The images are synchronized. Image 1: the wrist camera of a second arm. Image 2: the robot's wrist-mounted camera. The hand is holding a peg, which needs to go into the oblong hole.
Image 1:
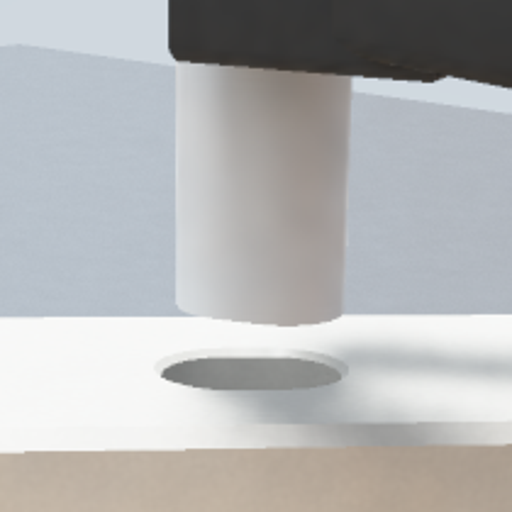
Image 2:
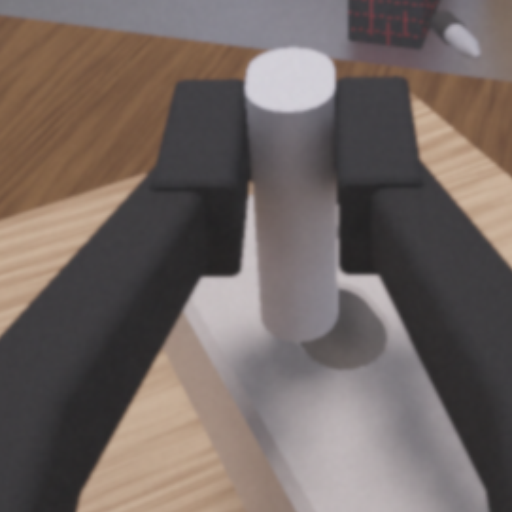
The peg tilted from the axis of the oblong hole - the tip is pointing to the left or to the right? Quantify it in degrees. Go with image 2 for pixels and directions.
0°
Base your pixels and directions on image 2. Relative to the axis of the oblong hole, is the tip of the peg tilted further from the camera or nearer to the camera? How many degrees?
0°
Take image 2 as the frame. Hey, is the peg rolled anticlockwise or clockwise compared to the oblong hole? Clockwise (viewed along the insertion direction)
clockwise
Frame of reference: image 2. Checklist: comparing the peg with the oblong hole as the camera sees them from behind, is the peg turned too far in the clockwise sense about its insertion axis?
Yes
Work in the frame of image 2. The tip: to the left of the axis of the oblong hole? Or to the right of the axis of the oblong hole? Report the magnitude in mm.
left, 5.8 mm
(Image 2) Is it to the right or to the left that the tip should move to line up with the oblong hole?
right
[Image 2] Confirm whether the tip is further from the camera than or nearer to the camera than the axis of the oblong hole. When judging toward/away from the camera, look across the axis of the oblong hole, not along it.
nearer
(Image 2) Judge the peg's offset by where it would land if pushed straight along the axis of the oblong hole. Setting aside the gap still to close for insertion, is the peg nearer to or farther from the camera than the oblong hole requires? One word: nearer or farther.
nearer
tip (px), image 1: [260, 307]
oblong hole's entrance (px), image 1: [251, 368]
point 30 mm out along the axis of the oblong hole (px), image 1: [256, 52]
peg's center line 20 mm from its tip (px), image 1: [264, 88]
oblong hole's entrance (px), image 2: [337, 323]
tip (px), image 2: [299, 301]
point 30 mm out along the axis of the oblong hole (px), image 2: [334, 169]
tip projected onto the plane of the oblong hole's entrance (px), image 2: [300, 338]
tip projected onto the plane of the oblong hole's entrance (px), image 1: [259, 387]
